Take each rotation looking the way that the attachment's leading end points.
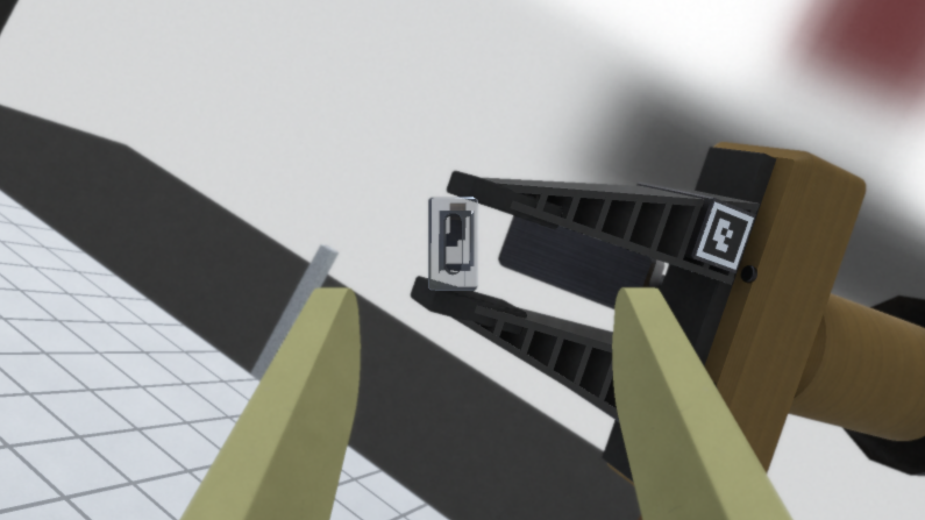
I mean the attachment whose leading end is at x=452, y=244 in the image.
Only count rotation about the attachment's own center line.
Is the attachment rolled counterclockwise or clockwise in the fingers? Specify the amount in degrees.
Clockwise, 19°
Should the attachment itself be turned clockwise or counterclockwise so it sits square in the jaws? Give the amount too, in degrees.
Counterclockwise, 19°
